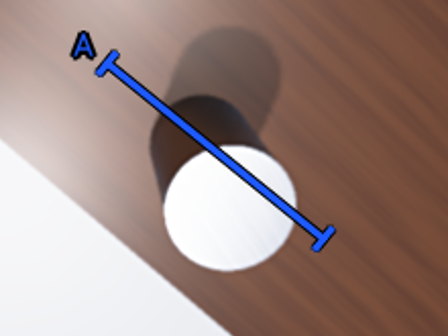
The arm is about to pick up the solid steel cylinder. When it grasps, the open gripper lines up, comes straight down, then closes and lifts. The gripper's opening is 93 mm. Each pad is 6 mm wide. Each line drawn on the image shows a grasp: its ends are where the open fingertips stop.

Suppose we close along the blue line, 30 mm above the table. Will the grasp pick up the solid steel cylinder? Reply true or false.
true
